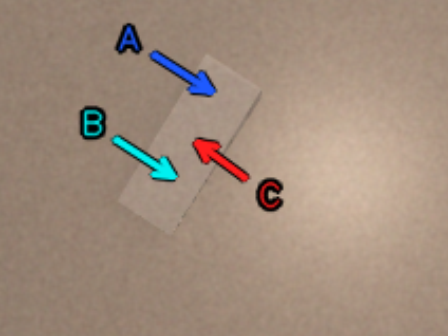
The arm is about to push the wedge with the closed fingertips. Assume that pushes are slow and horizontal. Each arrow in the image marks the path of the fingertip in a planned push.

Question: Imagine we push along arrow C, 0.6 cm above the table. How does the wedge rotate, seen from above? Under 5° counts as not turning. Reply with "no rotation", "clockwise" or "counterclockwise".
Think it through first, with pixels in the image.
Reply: The push goes from [244, 177] to [197, 143].
In the image, it goes mostly left.
The center of mass is at [201, 128].
The push's line passes below the center of mass.
Pushing left, below the center of mass, turns it clockwise.
Answer: clockwise
